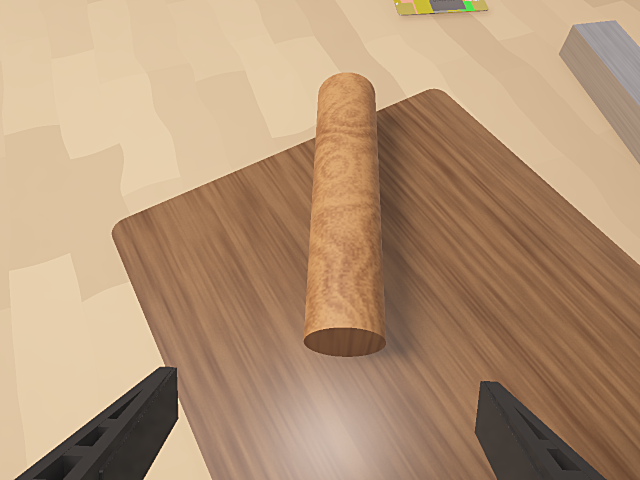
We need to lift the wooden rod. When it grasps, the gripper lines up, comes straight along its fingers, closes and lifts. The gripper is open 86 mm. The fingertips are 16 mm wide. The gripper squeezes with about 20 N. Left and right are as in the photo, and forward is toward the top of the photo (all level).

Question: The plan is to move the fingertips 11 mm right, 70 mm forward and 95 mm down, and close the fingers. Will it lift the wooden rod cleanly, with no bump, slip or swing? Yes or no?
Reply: Yes

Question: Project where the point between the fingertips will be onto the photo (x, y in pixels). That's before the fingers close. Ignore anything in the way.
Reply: [343, 310]

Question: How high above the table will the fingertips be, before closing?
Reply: 12 mm

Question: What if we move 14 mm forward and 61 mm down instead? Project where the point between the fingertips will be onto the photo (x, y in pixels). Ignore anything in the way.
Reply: [324, 401]

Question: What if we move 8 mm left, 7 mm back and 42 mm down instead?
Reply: [302, 450]

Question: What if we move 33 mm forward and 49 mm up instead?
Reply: [327, 205]

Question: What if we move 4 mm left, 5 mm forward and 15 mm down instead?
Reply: [312, 394]
